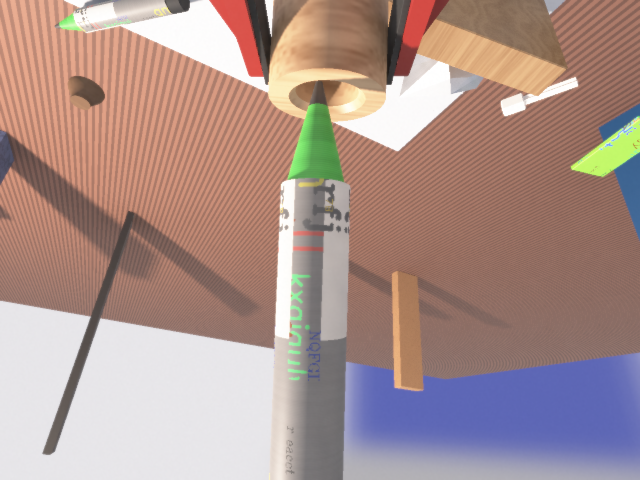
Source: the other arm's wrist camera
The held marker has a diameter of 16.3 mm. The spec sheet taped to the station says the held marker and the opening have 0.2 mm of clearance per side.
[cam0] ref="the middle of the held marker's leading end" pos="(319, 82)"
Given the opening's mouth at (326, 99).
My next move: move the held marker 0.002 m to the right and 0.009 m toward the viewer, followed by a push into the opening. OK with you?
No. That move goes the wrong way. Move the held marker 0.002 m to the right and 0.009 m away from the viewer. Then guide it straight in.
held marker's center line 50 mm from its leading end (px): (312, 291)
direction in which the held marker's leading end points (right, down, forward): [0.03, -1.00, 0.09]
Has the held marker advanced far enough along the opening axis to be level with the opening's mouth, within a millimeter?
yes
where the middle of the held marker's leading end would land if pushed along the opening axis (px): (319, 81)
